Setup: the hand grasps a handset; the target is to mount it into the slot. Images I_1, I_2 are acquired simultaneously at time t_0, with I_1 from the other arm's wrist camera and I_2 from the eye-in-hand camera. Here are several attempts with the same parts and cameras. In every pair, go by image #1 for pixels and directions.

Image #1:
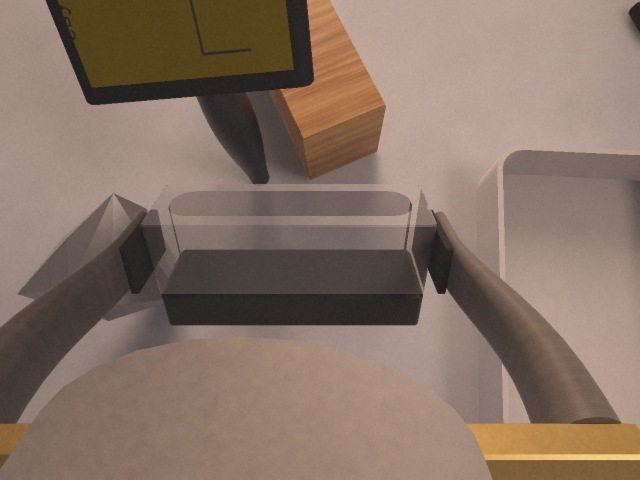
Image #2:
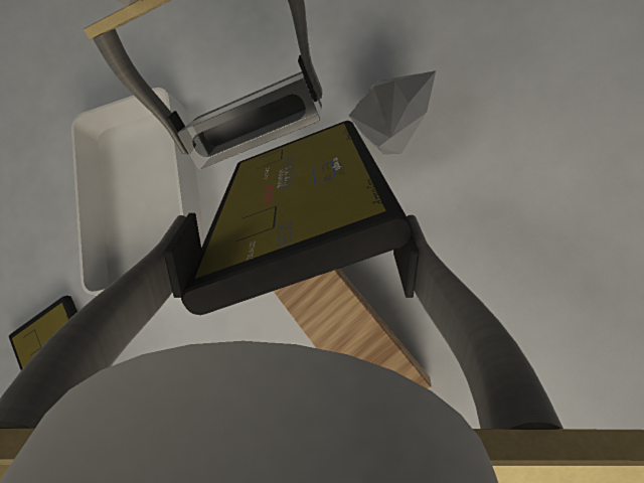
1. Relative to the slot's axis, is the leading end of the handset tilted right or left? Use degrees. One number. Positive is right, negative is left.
+5

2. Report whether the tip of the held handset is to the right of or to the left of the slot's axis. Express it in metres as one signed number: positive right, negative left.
-0.0230
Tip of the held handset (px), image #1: (200, 92)
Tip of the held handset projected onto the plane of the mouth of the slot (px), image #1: (214, 179)

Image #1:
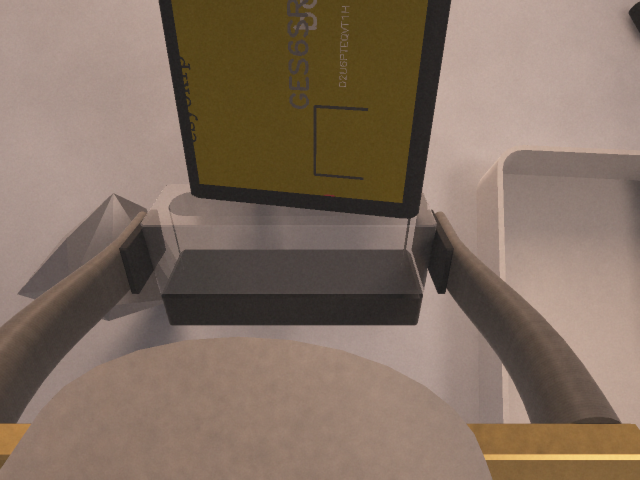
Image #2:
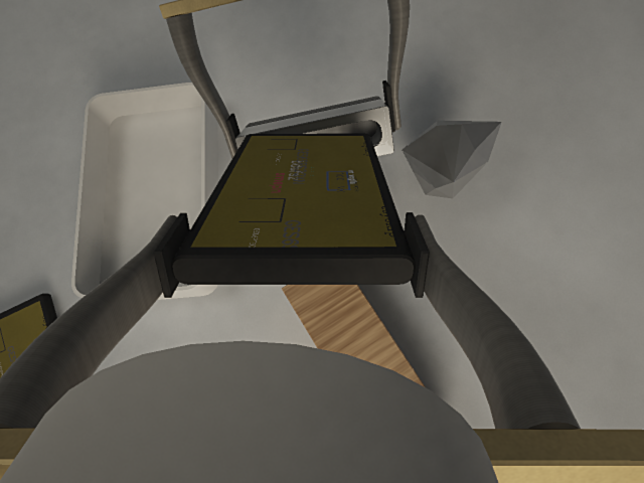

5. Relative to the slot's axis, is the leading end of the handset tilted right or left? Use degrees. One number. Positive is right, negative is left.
-1

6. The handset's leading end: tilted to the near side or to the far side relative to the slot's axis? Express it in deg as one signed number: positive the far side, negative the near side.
-3

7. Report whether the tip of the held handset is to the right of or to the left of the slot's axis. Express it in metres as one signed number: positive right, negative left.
+0.0031
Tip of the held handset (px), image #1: (301, 201)
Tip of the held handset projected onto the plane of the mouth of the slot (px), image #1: (301, 207)

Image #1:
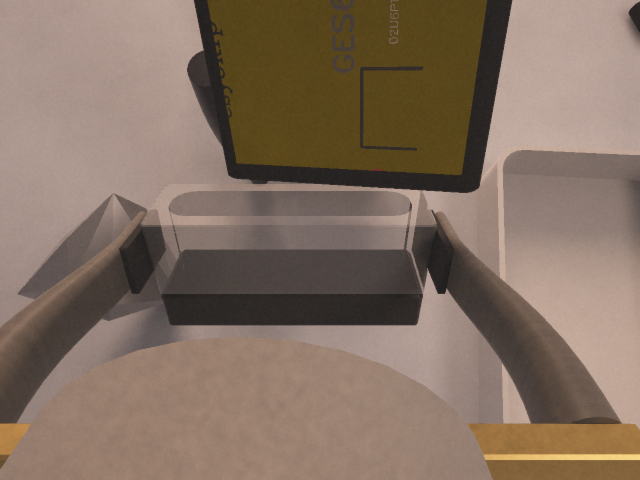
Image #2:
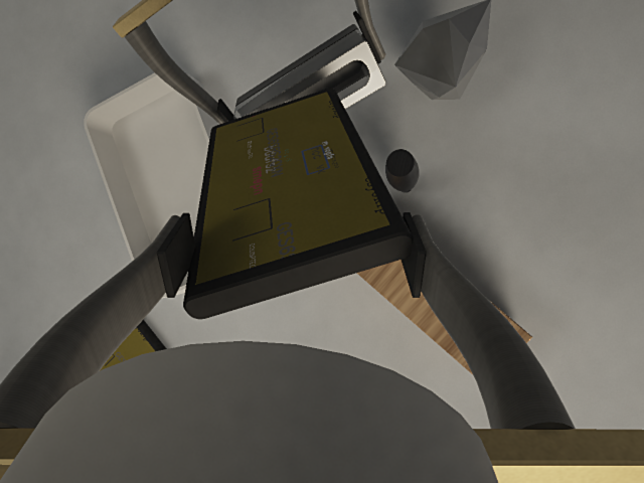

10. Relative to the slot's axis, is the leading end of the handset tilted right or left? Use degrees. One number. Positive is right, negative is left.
+3

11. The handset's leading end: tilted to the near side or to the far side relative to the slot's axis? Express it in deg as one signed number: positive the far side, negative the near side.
-1

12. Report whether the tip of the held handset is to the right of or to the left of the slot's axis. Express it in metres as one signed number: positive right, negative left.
+0.0157
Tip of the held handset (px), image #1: (346, 178)
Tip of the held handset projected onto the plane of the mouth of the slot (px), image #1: (344, 217)

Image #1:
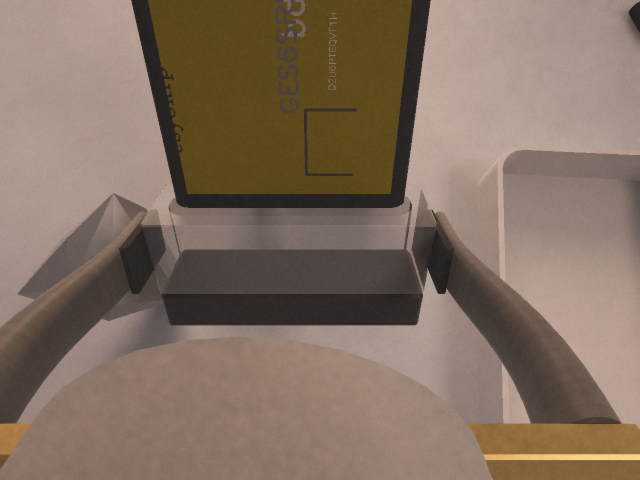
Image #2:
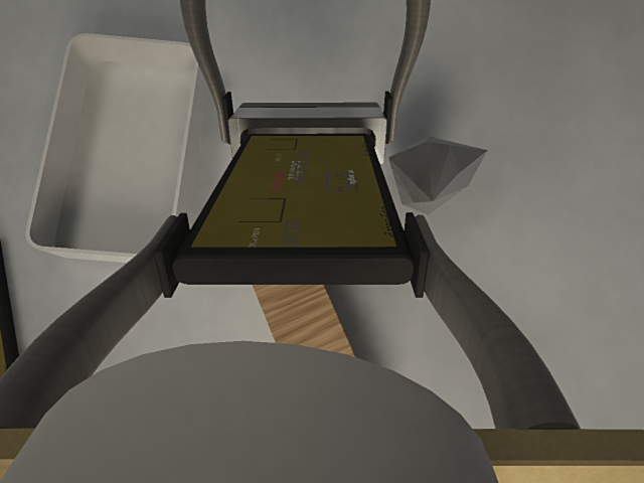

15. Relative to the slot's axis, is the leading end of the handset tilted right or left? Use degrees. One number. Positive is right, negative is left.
0

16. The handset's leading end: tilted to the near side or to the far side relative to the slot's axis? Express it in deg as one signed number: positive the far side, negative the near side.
0

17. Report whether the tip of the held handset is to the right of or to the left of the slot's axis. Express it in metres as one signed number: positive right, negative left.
0.0000
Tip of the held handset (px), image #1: (290, 200)
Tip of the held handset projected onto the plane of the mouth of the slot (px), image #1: (290, 202)
